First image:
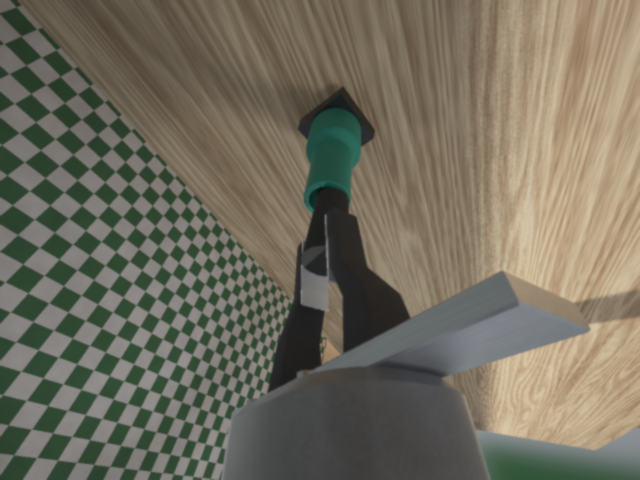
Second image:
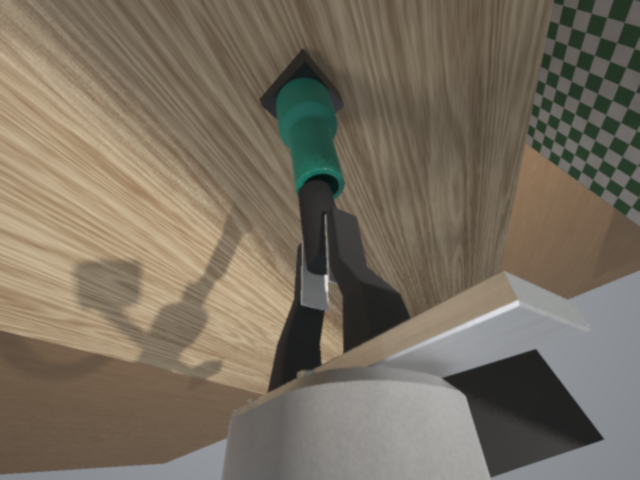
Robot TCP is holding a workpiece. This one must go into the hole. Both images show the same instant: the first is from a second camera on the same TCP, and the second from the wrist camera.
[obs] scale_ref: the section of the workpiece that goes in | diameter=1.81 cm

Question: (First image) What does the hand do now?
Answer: Move the workpiece 3.0 mm to the left and 1.7 mm further from the camera. Then push it straight in.
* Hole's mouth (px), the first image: (326, 201)
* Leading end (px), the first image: (332, 200)
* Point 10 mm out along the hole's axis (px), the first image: (325, 214)
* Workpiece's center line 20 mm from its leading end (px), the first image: (329, 227)
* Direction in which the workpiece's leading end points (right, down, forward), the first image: [0.12, -0.71, 0.69]
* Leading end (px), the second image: (314, 192)
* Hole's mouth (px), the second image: (320, 188)
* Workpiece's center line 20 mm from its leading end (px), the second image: (321, 224)
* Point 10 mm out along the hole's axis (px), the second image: (323, 203)
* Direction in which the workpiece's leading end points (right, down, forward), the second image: [-0.16, -0.81, 0.56]
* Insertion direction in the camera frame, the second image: [-0.14, -0.81, 0.57]
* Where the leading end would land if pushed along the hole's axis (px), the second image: (314, 190)
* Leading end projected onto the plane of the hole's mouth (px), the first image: (333, 199)
